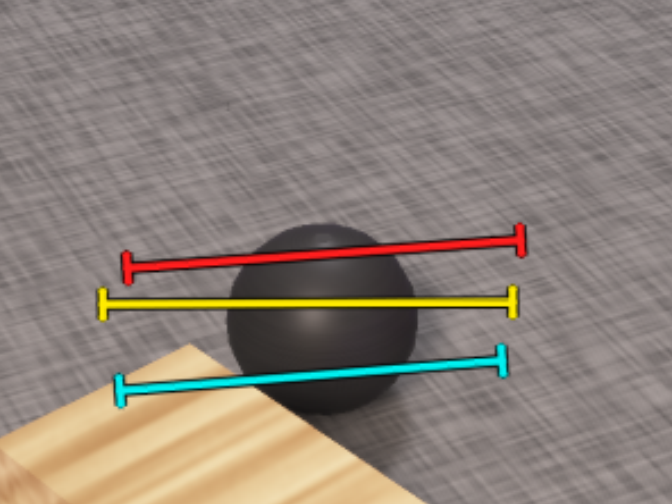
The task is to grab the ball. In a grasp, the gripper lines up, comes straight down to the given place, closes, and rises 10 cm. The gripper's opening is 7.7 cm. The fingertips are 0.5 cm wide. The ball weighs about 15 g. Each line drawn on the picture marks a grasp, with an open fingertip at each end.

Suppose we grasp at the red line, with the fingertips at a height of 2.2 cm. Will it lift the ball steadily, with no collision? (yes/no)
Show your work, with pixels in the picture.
Open fingertips: [127, 268] and [520, 240]
Way in: clear.
The fingers overlap it by 0.8 cm from their tips.
They meet a corner or a slope.
That's too steep for friction to hold.
Answer: no
